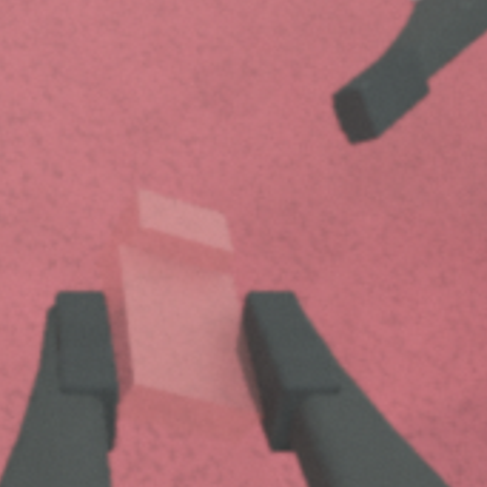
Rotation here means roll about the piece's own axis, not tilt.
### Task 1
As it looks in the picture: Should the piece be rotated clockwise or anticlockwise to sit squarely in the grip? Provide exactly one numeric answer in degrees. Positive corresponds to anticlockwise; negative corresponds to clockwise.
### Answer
20
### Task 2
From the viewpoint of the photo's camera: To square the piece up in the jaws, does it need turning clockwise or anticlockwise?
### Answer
Anticlockwise
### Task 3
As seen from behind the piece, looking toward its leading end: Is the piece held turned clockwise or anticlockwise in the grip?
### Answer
Clockwise
